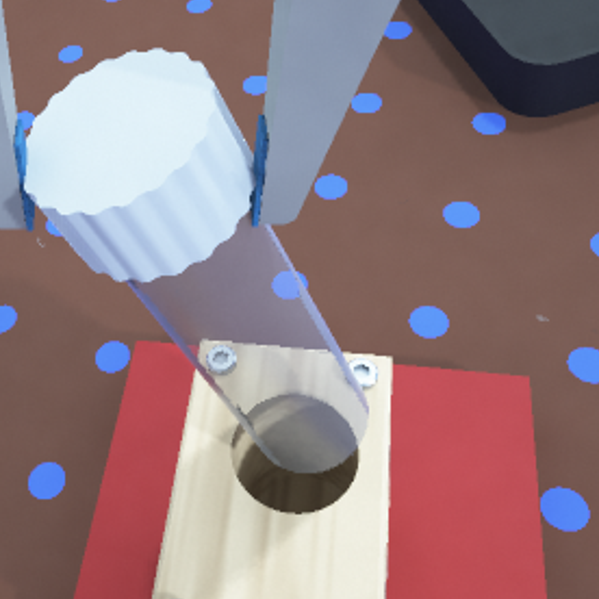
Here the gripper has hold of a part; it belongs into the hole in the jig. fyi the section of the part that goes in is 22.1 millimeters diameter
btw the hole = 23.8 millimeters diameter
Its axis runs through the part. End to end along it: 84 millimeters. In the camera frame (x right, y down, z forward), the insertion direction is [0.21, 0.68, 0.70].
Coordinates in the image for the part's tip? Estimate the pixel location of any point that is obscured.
x=310, y=417
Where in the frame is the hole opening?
x=293, y=451
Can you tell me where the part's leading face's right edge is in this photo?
x=363, y=407
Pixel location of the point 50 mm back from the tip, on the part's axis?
x=213, y=273
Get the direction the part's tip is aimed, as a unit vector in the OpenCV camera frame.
[0.44, 0.62, 0.64]
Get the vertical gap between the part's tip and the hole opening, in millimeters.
5.0 mm
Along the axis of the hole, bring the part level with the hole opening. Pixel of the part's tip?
x=312, y=430
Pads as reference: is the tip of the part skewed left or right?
right
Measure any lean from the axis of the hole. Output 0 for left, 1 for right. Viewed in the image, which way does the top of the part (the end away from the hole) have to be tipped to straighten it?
1
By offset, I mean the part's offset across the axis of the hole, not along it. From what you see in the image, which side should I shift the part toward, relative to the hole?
The left
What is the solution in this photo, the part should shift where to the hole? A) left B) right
A
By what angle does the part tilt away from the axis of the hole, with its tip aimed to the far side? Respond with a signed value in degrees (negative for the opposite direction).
0
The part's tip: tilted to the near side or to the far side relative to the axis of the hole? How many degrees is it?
0 degrees
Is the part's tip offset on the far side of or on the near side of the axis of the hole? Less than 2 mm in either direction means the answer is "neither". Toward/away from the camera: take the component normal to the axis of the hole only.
far side
